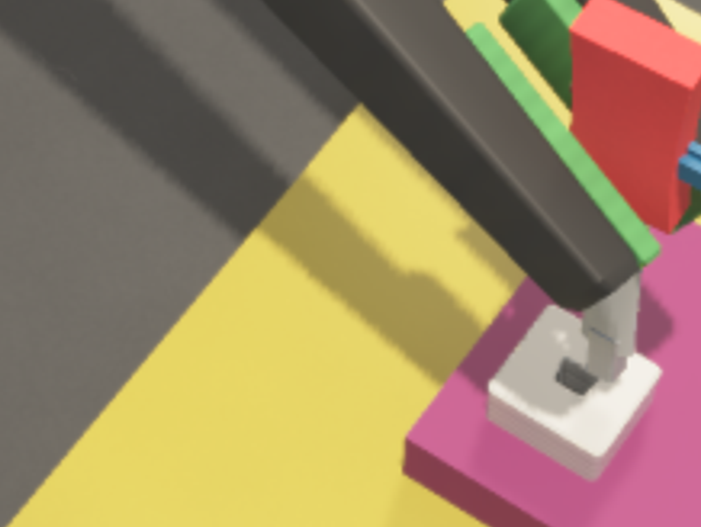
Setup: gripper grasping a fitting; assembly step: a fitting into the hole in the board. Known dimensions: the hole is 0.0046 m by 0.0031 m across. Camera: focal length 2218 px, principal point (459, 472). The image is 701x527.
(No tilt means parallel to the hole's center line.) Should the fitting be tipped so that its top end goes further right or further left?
right

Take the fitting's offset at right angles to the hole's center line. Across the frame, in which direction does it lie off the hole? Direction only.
right

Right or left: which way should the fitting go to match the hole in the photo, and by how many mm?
Left, 2.8 mm

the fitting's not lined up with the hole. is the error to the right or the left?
to the right
